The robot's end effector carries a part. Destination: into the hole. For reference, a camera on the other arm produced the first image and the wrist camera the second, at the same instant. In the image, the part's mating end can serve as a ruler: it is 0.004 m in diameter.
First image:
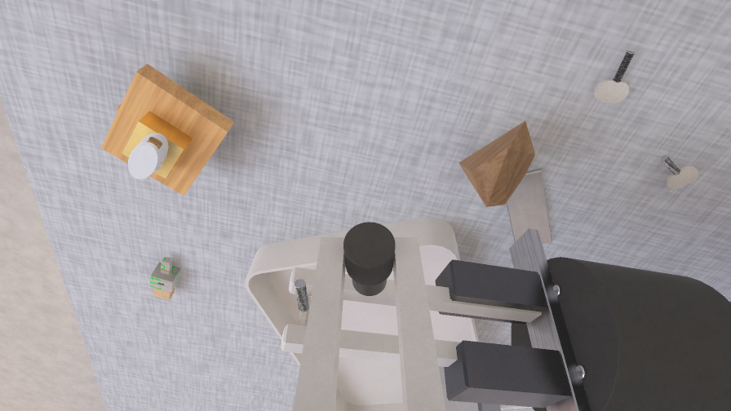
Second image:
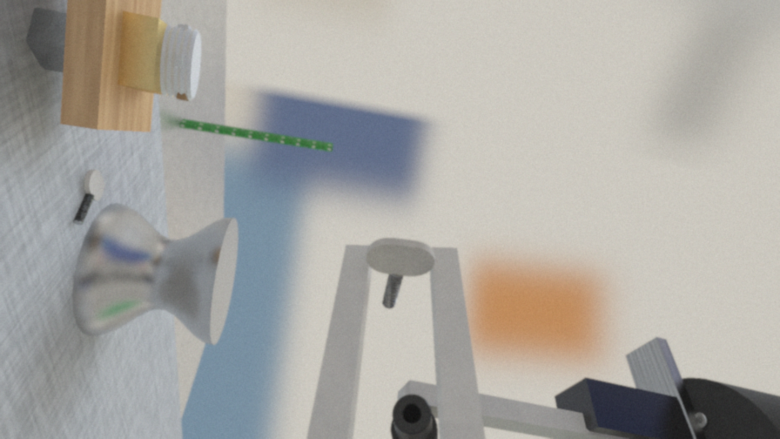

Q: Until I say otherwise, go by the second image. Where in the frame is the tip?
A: (388, 303)
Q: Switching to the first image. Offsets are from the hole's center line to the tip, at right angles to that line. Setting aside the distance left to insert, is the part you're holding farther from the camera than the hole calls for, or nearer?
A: Farther
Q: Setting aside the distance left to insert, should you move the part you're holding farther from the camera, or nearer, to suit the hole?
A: Nearer
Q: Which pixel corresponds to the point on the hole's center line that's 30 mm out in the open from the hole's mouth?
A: (369, 312)
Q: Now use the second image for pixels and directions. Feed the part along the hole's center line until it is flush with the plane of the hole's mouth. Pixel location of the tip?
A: (393, 332)
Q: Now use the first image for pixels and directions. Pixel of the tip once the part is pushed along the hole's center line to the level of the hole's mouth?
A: (292, 262)
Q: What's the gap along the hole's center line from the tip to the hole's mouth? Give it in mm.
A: 16.6 mm
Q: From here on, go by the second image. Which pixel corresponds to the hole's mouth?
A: (411, 413)
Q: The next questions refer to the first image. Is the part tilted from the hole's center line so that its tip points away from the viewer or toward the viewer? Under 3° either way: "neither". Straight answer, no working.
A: Away
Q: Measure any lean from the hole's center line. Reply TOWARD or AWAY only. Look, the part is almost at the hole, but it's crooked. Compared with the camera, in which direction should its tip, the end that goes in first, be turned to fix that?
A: TOWARD
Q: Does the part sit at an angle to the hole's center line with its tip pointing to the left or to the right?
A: Right
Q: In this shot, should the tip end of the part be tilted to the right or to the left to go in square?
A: It should be tilted to the left.
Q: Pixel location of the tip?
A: (299, 283)
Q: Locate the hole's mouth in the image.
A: (369, 280)
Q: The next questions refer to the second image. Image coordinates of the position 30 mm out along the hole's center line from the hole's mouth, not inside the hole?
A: (404, 364)
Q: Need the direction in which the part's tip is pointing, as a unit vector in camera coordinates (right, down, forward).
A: [-0.15, 0.68, 0.72]
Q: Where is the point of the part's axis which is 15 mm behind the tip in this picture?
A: (396, 271)
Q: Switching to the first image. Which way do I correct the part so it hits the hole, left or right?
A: right
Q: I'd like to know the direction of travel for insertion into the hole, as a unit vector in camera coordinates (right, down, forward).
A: [0.00, -0.55, -0.83]
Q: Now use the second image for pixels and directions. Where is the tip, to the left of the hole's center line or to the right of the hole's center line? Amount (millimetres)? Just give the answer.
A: Left, 1.6 mm
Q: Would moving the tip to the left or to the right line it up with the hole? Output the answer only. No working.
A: Right
